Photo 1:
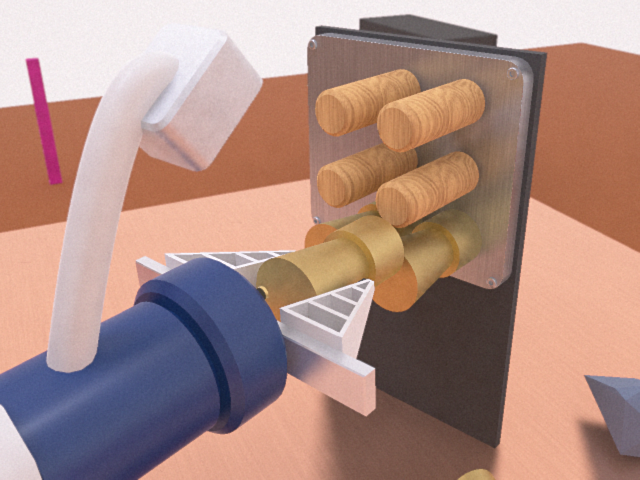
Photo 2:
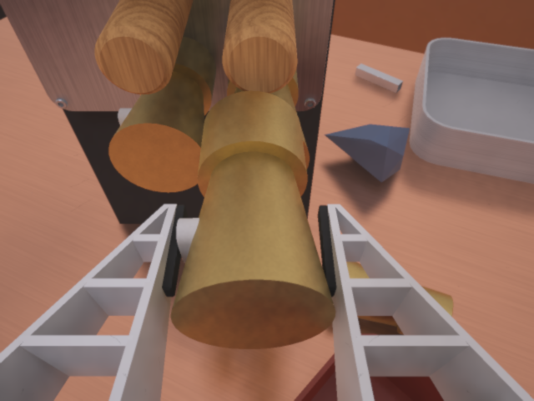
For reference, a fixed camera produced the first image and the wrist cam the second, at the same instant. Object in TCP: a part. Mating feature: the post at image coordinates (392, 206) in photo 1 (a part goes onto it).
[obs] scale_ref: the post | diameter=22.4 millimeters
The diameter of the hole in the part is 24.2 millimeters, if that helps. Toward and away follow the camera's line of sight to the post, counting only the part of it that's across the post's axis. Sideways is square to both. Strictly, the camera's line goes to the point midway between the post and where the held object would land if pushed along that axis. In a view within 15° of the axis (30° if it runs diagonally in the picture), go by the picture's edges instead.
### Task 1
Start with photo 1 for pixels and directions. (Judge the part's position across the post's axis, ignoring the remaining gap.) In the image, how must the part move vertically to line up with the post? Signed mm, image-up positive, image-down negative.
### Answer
+13.2 mm
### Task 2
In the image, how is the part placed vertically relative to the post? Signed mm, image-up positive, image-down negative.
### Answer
-13.2 mm
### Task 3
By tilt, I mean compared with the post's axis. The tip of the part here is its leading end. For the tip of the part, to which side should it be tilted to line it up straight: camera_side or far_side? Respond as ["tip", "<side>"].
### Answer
["tip", "camera_side"]
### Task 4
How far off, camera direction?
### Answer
13.3 mm too far from the camera.
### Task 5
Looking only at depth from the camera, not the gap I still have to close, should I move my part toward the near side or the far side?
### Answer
Toward the near side.
